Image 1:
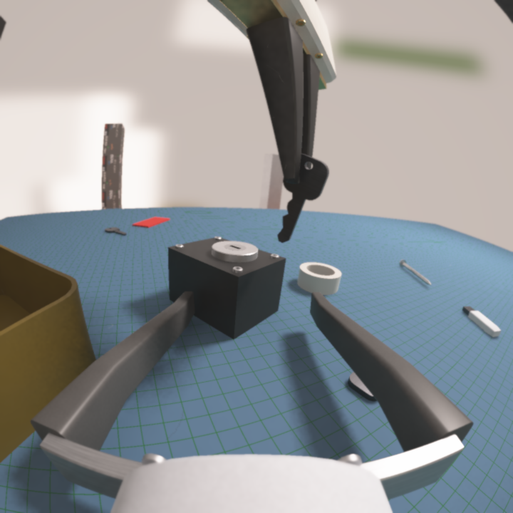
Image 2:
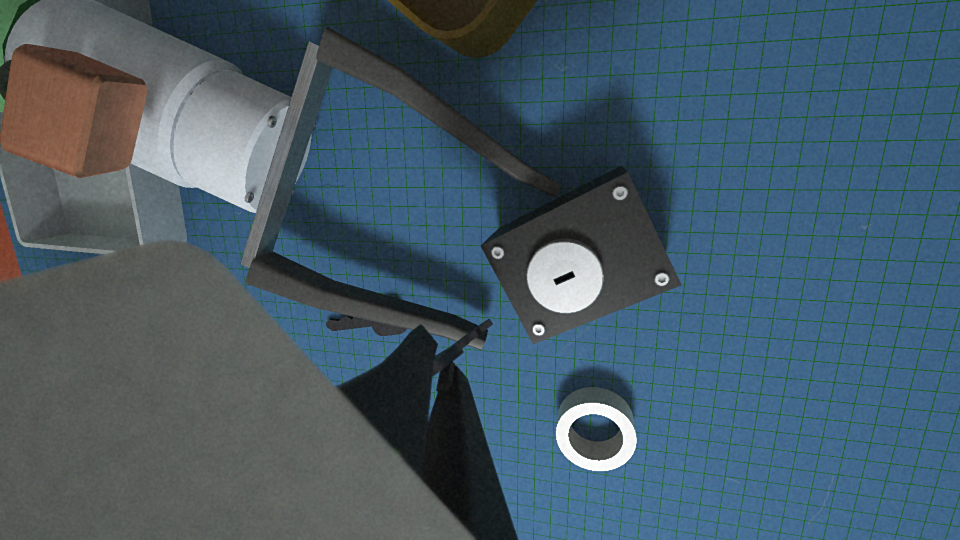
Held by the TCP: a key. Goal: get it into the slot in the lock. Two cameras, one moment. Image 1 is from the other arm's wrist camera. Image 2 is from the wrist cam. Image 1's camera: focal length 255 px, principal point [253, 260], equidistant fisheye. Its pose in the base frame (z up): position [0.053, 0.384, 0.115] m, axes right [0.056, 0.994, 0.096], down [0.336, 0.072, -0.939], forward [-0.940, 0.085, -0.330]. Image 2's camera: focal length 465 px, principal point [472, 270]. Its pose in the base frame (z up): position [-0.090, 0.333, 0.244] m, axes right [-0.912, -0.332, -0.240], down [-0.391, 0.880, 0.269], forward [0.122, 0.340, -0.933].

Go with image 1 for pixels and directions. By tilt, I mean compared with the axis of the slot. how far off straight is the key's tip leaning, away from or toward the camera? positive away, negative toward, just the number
+15°
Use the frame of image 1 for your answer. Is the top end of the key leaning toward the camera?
Yes
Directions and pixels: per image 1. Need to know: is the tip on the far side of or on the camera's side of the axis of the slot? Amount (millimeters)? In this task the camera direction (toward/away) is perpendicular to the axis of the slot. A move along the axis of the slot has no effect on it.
17.4 mm to the camera's side
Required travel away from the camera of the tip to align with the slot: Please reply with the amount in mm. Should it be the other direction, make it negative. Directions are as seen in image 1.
17.4
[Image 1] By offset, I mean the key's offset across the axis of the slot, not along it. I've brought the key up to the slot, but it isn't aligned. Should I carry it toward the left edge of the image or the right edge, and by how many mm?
The left edge, 26.7 mm
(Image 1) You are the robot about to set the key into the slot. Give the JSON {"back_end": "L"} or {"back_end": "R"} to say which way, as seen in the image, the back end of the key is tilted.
{"back_end": "R"}
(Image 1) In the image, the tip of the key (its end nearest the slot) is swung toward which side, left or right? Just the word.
left
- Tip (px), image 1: [281, 241]
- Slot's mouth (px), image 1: [235, 247]
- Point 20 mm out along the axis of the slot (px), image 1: [237, 216]
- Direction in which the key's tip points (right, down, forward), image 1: [-0.27, 0.79, 0.55]
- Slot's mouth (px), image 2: [564, 278]
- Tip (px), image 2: [489, 322]
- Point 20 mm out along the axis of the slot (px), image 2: [560, 294]
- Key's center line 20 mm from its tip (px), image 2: [460, 343]
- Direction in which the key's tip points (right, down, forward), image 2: [0.53, -0.29, 0.80]
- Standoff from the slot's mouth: 11.4 mm
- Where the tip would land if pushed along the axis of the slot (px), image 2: [494, 312]
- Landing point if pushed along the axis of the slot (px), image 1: [278, 260]
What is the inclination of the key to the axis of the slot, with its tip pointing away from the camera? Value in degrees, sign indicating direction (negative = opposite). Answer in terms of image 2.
-9
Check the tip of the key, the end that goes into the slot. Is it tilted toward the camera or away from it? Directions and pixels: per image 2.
Toward the camera
